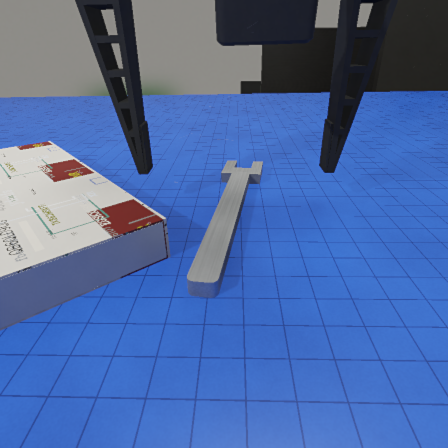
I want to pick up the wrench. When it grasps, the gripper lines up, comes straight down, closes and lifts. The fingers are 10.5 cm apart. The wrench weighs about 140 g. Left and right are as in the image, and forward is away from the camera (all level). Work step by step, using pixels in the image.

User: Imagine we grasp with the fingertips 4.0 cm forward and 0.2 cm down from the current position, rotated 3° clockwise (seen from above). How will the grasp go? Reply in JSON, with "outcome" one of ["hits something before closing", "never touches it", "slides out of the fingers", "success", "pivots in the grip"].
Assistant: Open fingertips: (163, 153) and (307, 154)
Their height above the table: 2.1 cm
Way in: clear.
Between the pads: nothing. They close 1.3 cm short of it.
Answer: {"outcome": "never touches it"}
